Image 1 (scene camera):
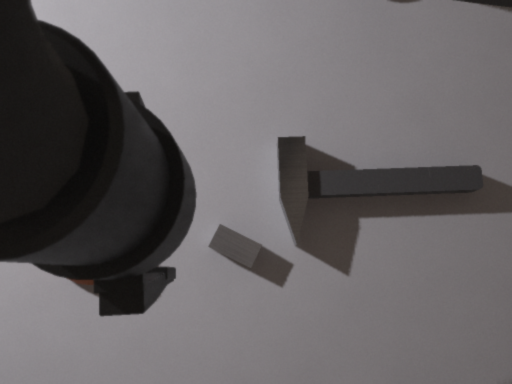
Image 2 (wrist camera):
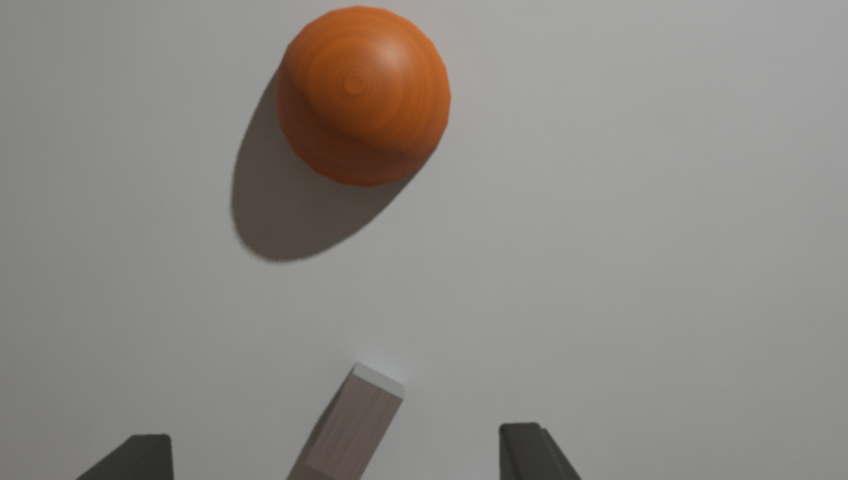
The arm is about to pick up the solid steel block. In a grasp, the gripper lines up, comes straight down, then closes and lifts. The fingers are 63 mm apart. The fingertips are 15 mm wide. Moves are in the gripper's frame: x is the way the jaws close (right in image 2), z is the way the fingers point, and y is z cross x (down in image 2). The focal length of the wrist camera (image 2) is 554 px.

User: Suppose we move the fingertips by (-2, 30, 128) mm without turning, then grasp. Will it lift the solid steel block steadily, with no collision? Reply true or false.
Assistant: true

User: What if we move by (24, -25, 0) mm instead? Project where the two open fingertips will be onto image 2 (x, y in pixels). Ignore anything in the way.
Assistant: (294, 346) and (624, 336)

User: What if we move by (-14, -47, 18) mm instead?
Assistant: (132, 230) and (420, 222)

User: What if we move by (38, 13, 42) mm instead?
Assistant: (386, 438) and (616, 431)
